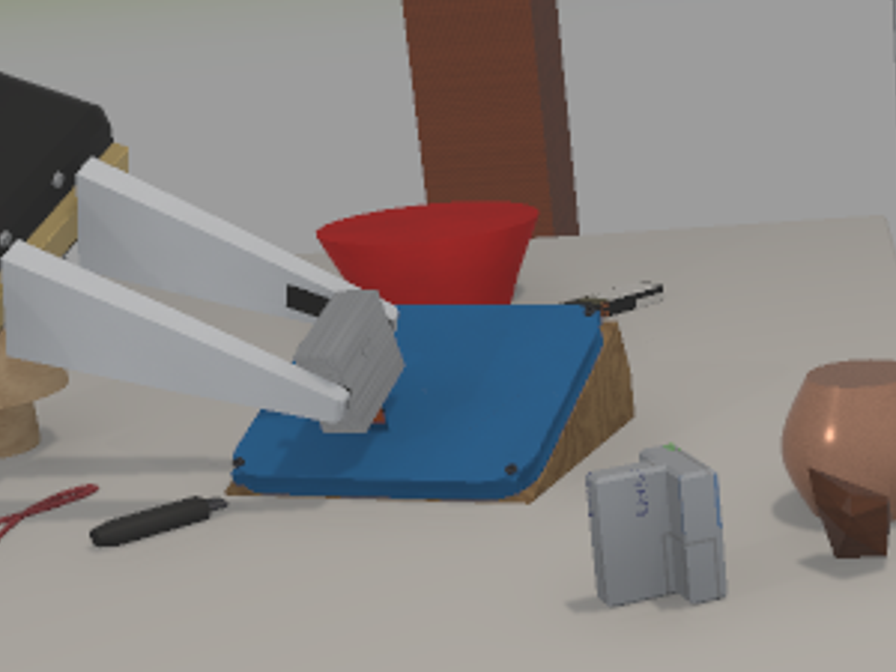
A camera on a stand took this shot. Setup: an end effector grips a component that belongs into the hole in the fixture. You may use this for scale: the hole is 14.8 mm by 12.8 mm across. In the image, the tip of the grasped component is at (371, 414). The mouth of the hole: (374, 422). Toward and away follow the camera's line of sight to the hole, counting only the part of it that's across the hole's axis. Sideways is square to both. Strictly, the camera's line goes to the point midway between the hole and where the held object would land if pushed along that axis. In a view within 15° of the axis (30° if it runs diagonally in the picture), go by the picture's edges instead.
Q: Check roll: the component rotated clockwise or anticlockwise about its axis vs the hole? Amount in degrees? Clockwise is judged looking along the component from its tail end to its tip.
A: Can't tell exactly from this view: somewhere between 21° clockwise and 9° anticlockwise. I'd look again from closer, or from another side.
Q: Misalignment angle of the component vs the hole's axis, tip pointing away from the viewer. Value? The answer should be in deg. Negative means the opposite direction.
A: 0
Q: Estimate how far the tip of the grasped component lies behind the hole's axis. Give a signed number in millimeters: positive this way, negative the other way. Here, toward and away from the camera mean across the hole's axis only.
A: 0.0
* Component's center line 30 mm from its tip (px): (343, 342)
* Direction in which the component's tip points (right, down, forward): [0.18, 0.75, 0.64]
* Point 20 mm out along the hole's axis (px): (356, 375)
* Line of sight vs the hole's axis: 56°
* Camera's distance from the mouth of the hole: 66.6 cm
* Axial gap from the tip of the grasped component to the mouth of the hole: 3.5 mm
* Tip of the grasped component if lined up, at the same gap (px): (371, 414)
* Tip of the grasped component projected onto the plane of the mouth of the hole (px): (374, 422)
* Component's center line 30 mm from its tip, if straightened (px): (343, 342)
